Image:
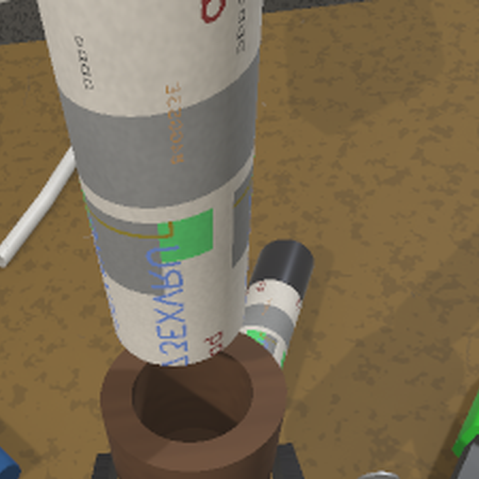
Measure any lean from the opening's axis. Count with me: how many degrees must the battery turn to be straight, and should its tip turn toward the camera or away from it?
3 degrees, toward the camera.

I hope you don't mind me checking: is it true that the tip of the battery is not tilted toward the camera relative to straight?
Yes

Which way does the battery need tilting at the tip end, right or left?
Left

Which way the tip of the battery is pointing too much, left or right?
It points too much to the right.

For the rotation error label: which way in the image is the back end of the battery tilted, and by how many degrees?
Left, 2°

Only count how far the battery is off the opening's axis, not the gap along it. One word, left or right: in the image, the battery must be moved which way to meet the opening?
right

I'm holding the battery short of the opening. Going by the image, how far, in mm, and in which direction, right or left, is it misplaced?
1.7 mm, left

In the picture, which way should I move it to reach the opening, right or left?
right

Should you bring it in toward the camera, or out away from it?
In toward the camera

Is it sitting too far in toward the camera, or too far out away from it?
Too far out away from it

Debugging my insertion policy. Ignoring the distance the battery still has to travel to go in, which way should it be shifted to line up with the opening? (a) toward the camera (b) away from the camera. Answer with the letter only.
a
